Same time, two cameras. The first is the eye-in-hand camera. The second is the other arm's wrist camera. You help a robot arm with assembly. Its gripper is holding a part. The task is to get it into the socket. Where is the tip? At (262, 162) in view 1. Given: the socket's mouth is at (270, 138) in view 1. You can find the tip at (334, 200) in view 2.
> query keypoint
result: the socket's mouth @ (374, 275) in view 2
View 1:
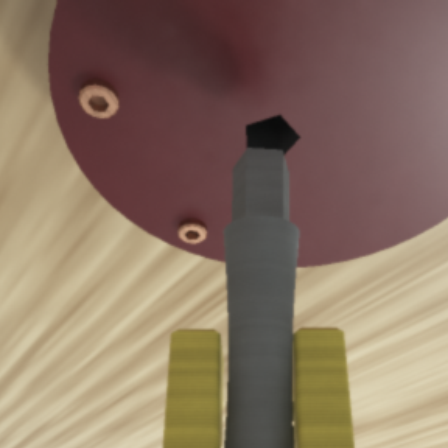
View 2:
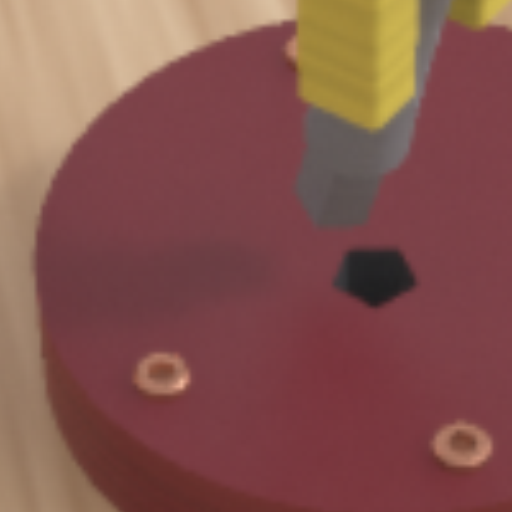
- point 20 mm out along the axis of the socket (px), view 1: (274, 231)
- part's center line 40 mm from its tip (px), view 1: (259, 416)
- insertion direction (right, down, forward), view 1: [-0.01, -0.90, 0.43]
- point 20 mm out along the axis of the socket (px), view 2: (383, 144)
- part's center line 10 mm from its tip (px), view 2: (352, 145)
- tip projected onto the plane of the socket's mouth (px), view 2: (331, 266)
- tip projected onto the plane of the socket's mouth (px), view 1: (260, 115)
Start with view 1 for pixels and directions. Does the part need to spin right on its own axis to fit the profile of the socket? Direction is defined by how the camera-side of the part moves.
no
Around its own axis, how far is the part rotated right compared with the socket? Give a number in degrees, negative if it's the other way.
+25.5
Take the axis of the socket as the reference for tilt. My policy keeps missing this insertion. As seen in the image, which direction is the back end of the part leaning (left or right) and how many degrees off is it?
Left, 2.3 degrees
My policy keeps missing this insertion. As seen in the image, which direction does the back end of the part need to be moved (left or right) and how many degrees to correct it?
Right, 2.3 degrees
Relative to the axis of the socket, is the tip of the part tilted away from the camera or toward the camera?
toward
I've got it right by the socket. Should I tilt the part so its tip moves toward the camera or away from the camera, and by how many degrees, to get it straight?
Tip away from the camera, 13.3°
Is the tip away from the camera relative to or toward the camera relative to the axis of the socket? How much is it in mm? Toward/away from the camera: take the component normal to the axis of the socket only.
toward, 4.9 mm
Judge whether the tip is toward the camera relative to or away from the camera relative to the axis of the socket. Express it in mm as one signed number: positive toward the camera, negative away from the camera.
+4.9
